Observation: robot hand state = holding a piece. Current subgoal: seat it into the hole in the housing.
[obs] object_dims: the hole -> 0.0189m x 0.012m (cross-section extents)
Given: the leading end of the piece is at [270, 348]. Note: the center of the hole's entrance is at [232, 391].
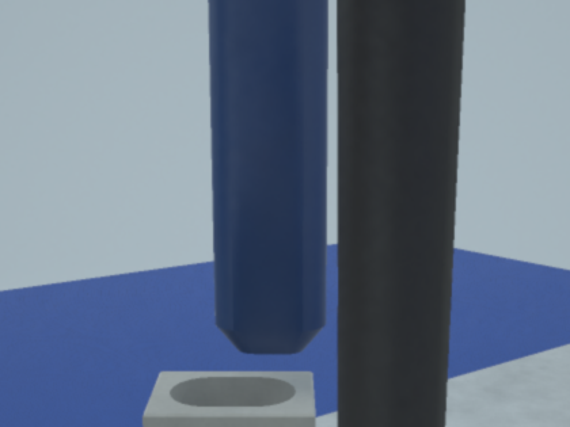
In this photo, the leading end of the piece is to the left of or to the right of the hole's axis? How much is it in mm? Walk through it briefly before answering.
Leading end at [270, 348], hole at [232, 391]
Gap along the axis ≈ 6.3 mm
Pushed straight in, it lands at [270, 388]
Its miss has a component of 38.1 px to the right
Scale that way ≈ 6.66 px/mm
Offset = 38.1 / 6.66 = 5.7 mm
=> right, 5.7 mm

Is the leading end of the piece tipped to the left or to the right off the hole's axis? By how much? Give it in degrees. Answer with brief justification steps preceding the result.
Leading end at [270, 348]
30 mm back along its center line: [269, 145]
If it were straight, that would be at [269, 146]
The difference has a component of 0.1 px to the left
At about 7.09 px/mm, that's 0.1 / 7.09 = 0.0 mm
Its back end leans asin(0.0 / 30) = 0° that way
=> 0°

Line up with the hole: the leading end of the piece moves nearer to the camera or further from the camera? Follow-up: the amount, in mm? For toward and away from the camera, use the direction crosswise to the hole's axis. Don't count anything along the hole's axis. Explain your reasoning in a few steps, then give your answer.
Leading end at [270, 348], hole at [232, 391]
Gap along the axis ≈ 6.3 mm
Pushed straight in, it lands at [270, 388]
Its miss has a component of 2.2 px further from the camera
Scale that way ≈ 2.47 px/mm
Offset = 2.2 / 2.47 = 0.9 mm
=> nearer, 0.9 mm

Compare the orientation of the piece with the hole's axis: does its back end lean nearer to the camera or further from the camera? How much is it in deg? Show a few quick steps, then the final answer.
If it were straight, the piece would be seen about 71° from end-on
It's seen about 73° from end-on
Its back end leans 73 - 71 = 2° further from the camera, so its leading end points nearer to the camera
=> further, 2°

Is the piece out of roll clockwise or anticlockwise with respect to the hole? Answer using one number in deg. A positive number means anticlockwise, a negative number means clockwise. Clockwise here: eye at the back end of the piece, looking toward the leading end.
-3

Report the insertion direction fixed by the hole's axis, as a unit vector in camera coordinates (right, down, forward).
[0.00, 0.96, 0.26]

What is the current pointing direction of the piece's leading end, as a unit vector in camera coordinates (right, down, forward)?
[0.00, 0.97, 0.22]

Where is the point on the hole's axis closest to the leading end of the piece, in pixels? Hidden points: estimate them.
[232, 351]
